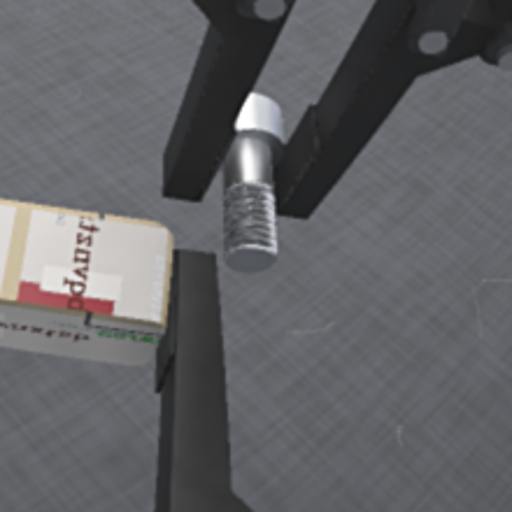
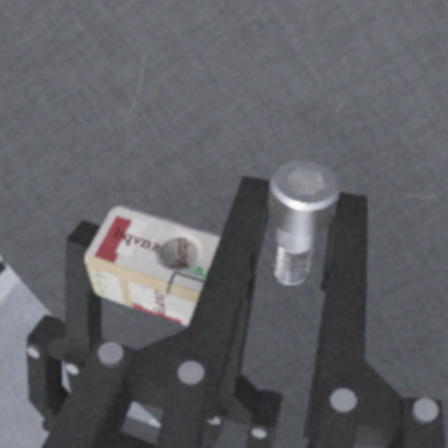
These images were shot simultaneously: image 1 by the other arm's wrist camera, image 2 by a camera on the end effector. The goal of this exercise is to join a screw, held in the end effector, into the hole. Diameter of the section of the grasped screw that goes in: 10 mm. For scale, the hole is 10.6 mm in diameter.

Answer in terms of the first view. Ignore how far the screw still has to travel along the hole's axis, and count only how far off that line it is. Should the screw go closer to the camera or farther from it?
Closer

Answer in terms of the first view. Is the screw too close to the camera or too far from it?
Too far

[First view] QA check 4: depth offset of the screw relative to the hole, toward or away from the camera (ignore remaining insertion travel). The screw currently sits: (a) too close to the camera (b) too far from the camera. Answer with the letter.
b

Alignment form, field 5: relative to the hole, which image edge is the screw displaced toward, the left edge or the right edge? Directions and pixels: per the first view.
Right edge

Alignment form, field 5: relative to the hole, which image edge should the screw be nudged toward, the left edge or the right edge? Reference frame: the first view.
Left edge

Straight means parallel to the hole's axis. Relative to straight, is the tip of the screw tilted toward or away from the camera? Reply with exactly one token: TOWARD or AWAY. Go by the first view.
TOWARD

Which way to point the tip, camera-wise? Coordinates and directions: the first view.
Away from the camera.

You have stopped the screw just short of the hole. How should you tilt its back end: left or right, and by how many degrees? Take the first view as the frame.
Right, 3°

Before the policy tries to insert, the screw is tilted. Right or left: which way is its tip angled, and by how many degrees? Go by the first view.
Right, 3 degrees

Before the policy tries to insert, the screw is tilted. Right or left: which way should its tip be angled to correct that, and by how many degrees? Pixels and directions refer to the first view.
Left, 3 degrees
